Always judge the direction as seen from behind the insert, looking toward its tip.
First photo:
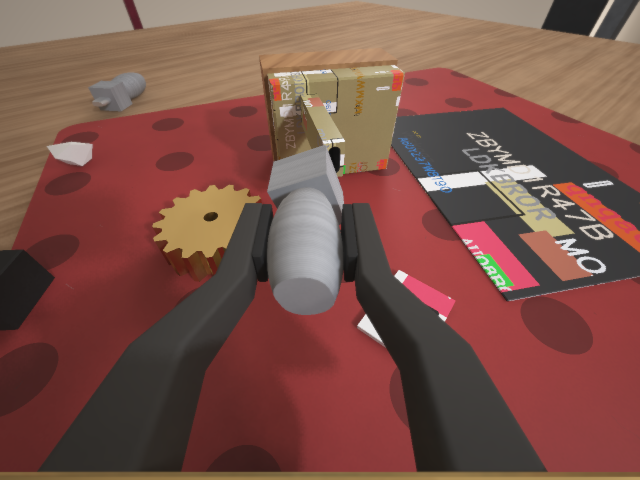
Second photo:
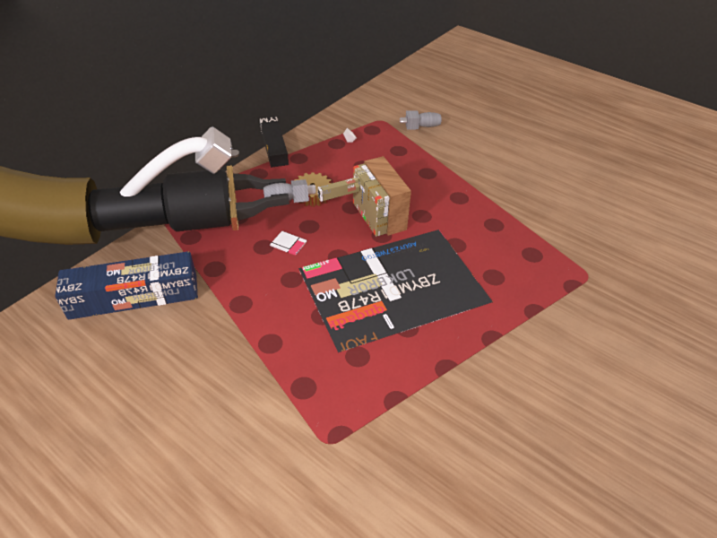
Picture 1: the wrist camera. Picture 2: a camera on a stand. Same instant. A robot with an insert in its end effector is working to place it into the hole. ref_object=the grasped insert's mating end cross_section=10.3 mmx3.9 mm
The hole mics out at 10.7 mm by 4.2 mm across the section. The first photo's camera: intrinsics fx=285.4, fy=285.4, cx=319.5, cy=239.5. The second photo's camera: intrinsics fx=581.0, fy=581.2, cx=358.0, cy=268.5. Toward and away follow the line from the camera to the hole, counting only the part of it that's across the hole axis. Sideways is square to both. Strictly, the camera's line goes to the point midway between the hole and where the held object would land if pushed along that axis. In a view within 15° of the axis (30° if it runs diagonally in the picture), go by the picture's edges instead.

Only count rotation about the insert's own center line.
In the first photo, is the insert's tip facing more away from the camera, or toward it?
Away

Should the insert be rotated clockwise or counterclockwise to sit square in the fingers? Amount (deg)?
19° clockwise

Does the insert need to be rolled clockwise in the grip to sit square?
Yes
